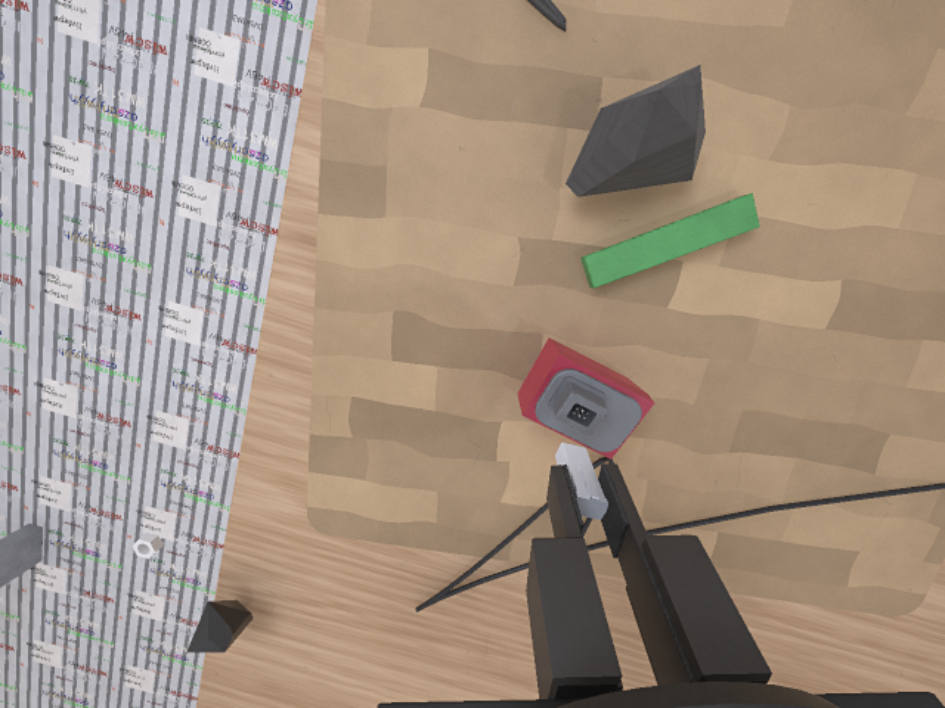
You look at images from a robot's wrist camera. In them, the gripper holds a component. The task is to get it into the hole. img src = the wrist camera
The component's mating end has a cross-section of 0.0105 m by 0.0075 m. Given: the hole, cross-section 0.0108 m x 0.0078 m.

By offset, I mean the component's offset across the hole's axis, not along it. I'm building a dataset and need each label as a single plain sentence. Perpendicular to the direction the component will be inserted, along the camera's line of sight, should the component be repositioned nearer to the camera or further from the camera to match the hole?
It should be repositioned nearer to the camera.
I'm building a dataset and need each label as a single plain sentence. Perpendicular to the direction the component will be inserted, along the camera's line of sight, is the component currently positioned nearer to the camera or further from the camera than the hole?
It is positioned further from the camera.
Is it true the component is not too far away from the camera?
No
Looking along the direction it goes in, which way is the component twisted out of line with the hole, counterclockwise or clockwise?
It's twisted 9.0° counterclockwise out of line.
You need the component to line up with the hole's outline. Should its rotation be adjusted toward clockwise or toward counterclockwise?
It should be adjusted toward clockwise.
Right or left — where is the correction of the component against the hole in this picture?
Right
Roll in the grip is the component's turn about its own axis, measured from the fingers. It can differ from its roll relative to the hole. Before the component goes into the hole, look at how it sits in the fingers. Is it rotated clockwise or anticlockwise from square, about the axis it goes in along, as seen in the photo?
It's rotated clockwise from square.
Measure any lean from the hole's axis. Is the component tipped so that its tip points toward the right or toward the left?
Its tip points toward the left.
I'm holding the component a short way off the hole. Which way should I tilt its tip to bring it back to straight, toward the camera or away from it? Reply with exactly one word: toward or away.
away
